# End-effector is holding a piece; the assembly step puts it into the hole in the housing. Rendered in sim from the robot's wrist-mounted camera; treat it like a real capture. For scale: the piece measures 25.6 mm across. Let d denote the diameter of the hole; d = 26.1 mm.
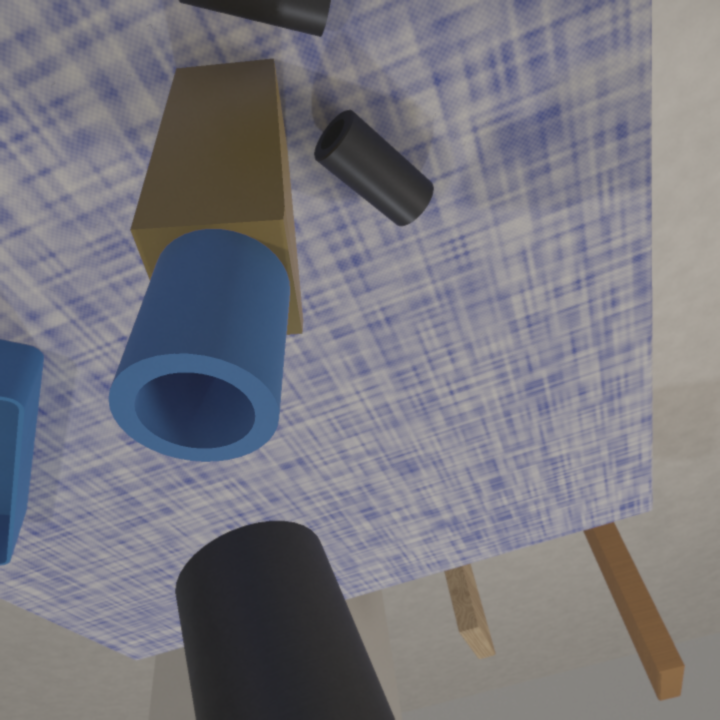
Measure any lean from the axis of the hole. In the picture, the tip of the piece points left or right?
left
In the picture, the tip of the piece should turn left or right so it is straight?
right
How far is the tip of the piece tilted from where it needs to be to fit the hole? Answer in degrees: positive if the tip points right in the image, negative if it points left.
-17°
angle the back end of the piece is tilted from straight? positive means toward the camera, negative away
+14°
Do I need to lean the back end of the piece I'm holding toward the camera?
No.
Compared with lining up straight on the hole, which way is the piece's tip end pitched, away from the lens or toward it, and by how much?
Away from the lens, 14°
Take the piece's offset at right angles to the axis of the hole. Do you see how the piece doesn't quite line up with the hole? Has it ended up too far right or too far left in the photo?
It's ended up too far right.
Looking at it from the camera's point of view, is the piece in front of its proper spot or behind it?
front
